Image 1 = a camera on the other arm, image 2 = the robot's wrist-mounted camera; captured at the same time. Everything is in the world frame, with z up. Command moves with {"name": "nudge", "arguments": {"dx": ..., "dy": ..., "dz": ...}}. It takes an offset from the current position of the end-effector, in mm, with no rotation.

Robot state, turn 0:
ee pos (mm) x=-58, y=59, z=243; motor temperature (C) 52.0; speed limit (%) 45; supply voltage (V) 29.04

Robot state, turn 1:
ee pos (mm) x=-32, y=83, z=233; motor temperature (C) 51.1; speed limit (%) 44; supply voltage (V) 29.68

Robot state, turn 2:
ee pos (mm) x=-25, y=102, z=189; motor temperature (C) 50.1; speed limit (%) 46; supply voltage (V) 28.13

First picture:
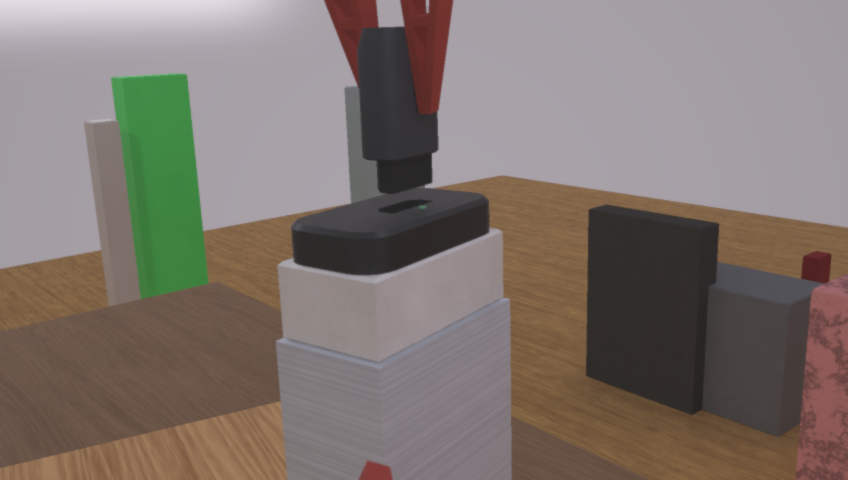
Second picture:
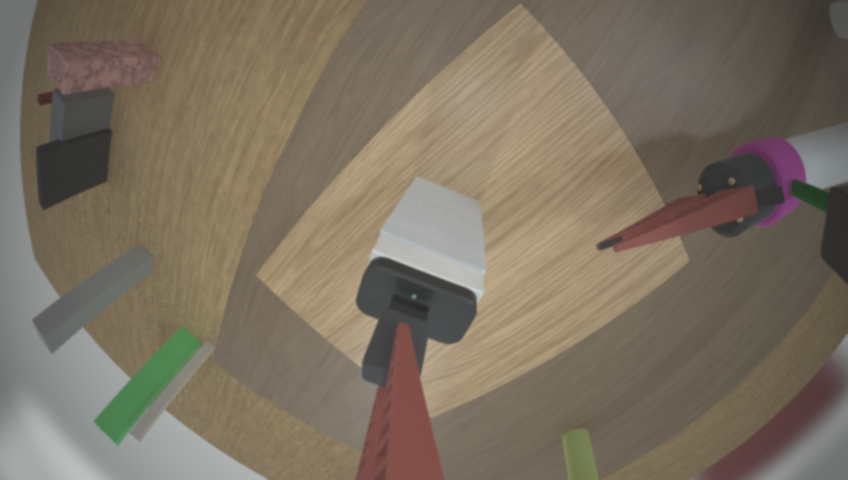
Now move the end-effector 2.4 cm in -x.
{"name": "nudge", "arguments": {"dx": -24, "dy": 0, "dz": 0}}

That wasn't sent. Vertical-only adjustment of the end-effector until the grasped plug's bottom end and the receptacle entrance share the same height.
{"name": "nudge", "arguments": {"dx": 0, "dy": 0, "dz": -5}}
